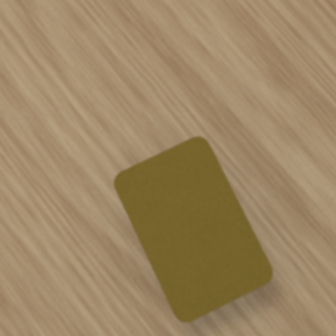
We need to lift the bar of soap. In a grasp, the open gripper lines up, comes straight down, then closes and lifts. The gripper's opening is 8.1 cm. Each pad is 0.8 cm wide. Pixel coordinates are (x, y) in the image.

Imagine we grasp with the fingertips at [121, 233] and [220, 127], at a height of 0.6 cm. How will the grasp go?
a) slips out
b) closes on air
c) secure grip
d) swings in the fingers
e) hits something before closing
c
